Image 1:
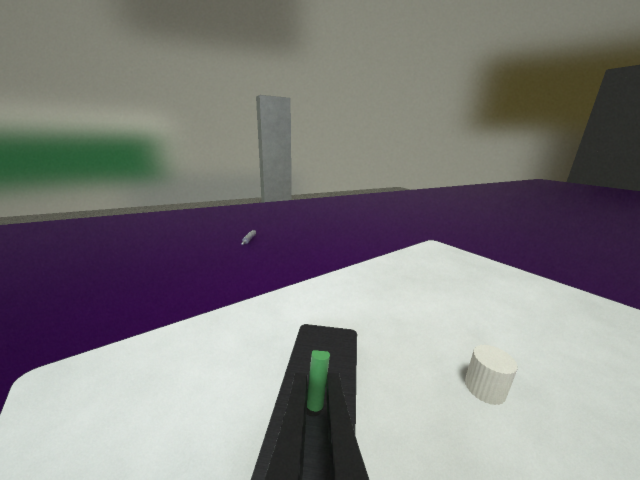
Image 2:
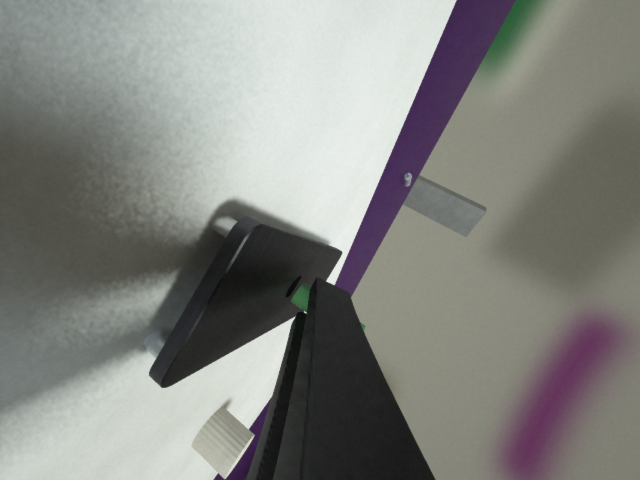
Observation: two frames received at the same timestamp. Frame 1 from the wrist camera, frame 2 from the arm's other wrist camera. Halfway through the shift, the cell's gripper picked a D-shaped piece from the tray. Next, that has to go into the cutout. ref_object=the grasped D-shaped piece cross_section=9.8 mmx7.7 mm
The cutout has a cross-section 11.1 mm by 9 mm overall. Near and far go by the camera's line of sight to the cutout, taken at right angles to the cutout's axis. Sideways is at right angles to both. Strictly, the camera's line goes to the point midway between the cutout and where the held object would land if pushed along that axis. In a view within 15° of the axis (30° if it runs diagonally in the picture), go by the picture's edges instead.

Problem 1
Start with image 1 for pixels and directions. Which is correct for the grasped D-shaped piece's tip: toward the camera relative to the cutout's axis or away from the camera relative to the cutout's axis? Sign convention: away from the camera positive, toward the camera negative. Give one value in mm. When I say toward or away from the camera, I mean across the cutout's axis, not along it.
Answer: 0
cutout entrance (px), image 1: [313, 406]
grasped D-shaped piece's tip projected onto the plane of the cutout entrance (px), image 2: [292, 288]
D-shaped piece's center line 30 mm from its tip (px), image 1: [320, 356]
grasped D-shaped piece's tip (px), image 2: [297, 291]
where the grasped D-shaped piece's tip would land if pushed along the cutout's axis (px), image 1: [314, 407]
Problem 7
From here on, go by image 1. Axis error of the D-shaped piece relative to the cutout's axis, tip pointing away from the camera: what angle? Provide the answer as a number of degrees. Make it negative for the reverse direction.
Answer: -9
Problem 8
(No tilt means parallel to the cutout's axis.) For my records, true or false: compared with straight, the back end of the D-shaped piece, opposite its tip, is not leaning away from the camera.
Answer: False
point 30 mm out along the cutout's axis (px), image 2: [353, 327]
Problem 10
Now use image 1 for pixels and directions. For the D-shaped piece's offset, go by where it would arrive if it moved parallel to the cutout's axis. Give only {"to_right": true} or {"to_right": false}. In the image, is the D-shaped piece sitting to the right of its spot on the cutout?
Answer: {"to_right": true}
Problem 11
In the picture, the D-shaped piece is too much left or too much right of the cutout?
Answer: Too much right
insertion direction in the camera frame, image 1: [-0.03, 0.93, 0.36]
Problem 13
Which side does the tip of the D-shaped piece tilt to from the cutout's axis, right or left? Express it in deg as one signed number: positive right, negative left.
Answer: -5
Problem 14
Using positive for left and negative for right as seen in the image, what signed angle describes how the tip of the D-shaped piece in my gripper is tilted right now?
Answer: 5°
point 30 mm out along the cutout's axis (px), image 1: [314, 366]
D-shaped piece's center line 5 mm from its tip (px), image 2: [306, 298]
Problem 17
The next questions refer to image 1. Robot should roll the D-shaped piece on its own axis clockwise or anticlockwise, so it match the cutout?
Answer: clockwise
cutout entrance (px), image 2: [293, 286]
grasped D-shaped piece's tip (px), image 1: [314, 404]
